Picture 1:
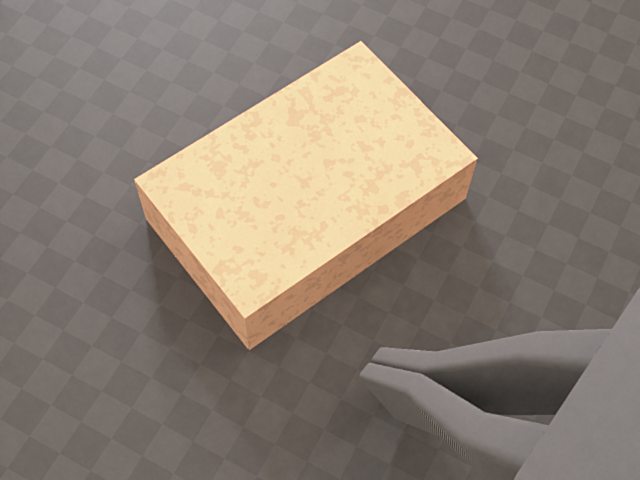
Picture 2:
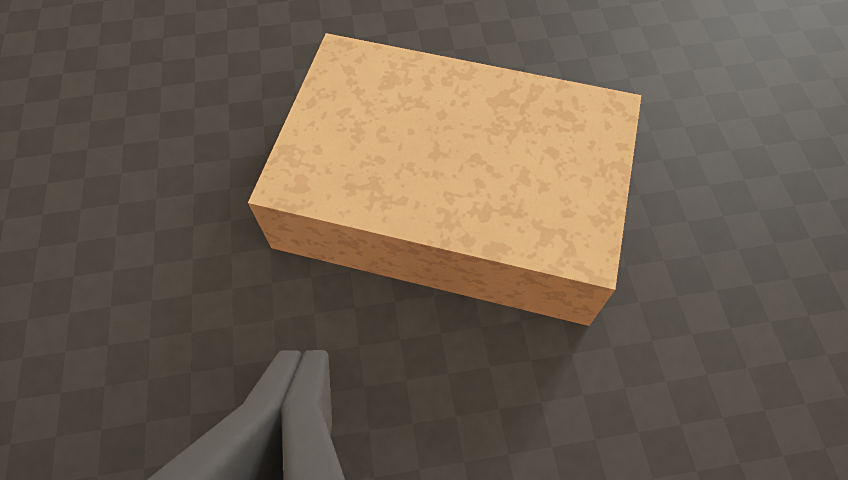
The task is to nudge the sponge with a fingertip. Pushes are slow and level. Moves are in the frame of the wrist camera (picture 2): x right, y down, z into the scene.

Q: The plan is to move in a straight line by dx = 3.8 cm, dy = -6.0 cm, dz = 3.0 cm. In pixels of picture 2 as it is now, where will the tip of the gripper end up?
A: (450, 164)

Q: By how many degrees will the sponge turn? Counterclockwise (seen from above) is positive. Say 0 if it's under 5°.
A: -8
